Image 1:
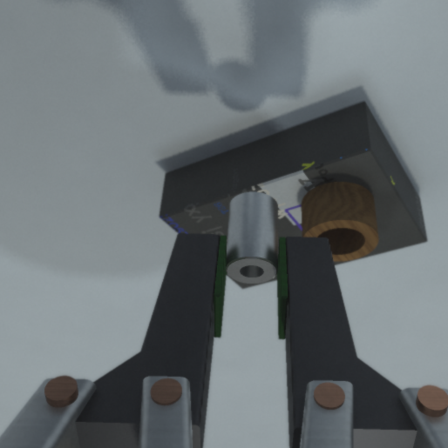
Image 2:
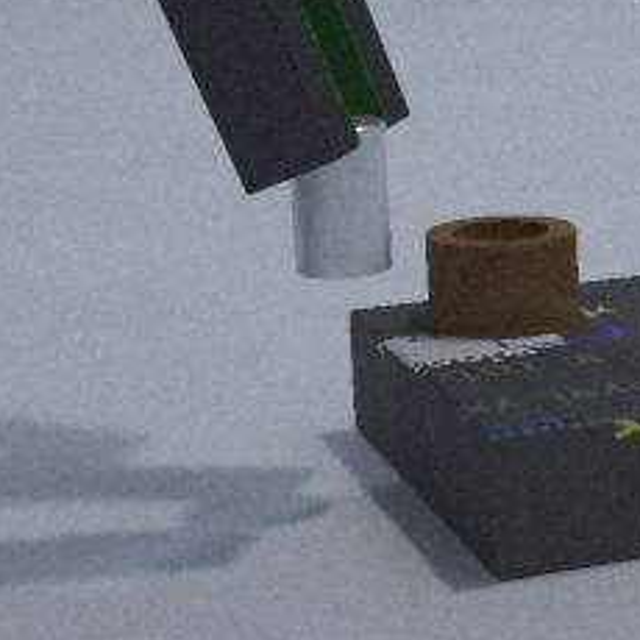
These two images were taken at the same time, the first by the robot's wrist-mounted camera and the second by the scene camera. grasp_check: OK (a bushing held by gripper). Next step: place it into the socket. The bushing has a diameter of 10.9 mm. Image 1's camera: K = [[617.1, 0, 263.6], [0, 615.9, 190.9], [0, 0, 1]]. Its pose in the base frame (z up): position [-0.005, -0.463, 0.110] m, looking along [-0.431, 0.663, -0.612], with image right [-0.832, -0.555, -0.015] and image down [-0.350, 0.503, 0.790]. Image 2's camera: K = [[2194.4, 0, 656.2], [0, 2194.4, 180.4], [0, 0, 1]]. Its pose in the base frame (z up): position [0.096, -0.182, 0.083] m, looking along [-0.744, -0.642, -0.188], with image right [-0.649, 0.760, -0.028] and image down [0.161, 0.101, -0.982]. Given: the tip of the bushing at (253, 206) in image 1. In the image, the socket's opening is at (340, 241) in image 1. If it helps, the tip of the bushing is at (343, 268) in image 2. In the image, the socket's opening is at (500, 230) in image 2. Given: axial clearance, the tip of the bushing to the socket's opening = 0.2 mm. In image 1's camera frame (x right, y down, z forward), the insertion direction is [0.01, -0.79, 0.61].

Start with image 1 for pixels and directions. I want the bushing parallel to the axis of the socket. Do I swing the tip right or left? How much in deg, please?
0 deg
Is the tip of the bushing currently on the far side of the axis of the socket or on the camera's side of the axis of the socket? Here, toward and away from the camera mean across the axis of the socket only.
camera's side
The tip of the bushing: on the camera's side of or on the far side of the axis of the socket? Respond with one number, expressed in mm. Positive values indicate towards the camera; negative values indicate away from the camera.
15.3
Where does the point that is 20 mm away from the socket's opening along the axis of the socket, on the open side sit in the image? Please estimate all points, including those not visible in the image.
(345, 317)
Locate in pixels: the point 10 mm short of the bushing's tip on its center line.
(252, 244)
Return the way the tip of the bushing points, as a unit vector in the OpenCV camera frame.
[0.01, -0.79, 0.61]
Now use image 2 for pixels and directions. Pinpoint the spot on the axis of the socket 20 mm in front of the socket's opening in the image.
(494, 67)
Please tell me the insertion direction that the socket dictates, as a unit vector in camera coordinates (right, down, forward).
[0.03, 0.98, 0.19]
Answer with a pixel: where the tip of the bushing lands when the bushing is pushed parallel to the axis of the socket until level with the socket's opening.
(343, 269)
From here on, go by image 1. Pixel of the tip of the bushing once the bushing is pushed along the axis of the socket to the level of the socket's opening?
(253, 206)
